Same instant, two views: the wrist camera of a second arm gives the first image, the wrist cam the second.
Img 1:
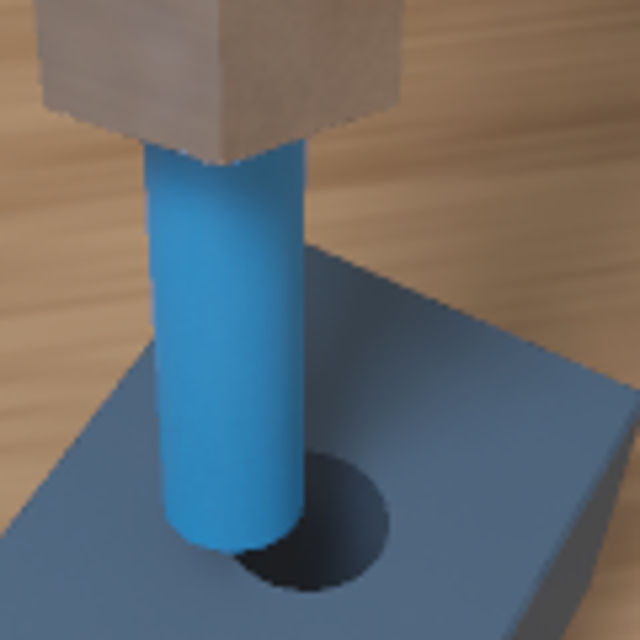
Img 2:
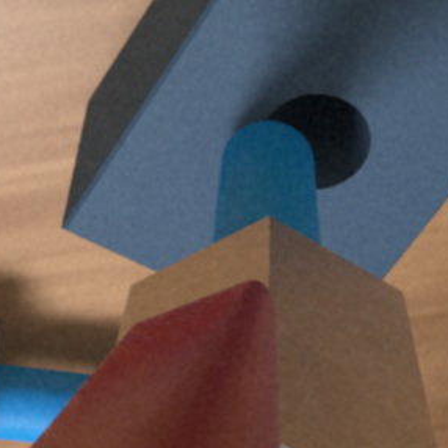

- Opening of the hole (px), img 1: (305, 519)
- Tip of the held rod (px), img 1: (233, 501)
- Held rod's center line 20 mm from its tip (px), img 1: (228, 310)
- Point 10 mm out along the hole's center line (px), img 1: (311, 448)
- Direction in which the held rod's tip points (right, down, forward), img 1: [-0.01, 0.72, 0.70]
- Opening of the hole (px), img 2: (315, 142)
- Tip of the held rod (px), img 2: (267, 164)
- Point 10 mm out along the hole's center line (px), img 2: (321, 188)
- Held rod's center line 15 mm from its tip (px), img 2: (266, 218)
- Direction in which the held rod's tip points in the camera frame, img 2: [-0.02, -0.25, 0.97]
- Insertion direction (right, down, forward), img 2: [-0.05, -0.42, 0.91]
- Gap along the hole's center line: 4 mm
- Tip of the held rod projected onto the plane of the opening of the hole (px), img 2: (266, 147)
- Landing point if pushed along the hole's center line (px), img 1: (232, 526)

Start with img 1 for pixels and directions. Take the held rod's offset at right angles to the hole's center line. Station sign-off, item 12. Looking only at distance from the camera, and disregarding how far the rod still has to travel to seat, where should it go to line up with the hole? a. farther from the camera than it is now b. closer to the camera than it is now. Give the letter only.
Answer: a

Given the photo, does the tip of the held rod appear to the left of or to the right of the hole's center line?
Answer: Left

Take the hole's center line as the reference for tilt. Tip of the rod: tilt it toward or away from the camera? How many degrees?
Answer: Away, 10°

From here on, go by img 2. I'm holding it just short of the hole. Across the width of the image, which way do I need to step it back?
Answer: To the right.

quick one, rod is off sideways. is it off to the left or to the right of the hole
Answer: to the left

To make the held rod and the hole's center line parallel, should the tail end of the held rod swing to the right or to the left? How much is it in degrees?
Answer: Right, 1 degree
